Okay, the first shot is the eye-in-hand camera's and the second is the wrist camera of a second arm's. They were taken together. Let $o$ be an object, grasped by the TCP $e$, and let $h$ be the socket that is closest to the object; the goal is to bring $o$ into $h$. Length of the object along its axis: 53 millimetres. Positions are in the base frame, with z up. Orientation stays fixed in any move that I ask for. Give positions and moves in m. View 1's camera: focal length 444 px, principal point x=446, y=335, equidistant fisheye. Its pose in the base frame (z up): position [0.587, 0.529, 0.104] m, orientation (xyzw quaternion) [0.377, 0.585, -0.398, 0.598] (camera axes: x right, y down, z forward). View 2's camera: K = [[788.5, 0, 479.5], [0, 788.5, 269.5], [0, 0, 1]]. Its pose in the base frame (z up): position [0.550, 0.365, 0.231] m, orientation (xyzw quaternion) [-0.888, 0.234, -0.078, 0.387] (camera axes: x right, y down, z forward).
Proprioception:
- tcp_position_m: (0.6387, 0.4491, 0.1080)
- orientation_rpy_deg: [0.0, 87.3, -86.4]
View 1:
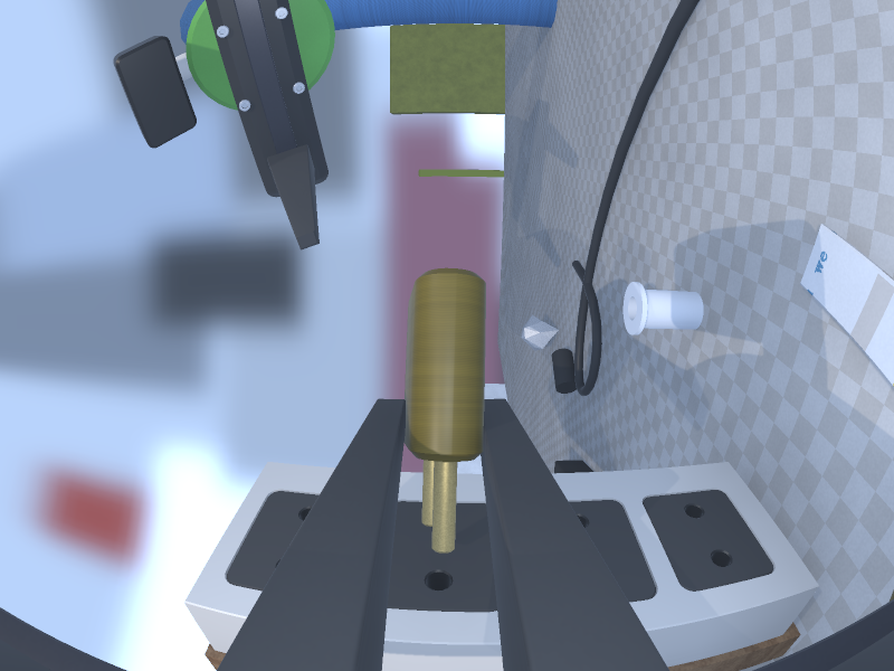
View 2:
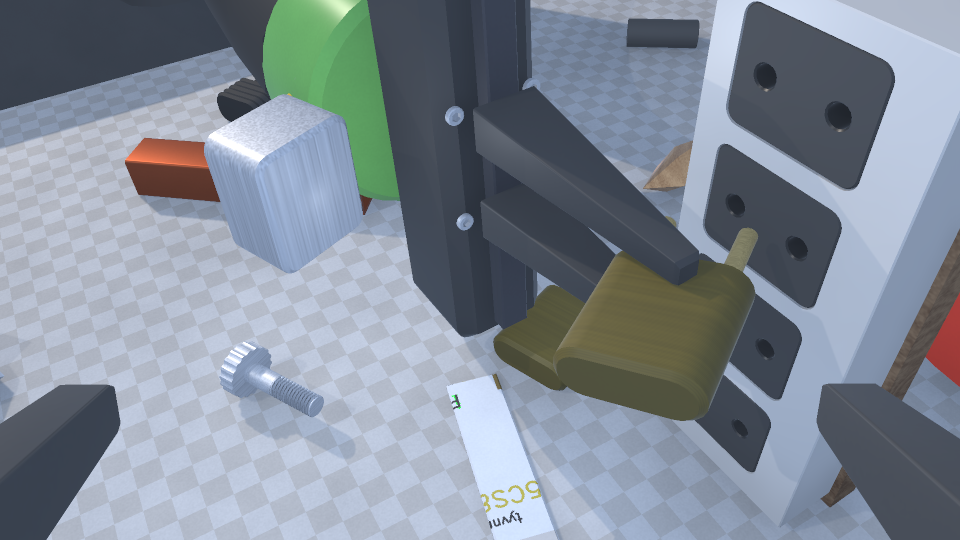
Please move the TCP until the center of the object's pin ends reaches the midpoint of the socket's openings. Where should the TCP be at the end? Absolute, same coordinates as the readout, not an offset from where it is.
(0.6508, 0.4431, 0.1075)
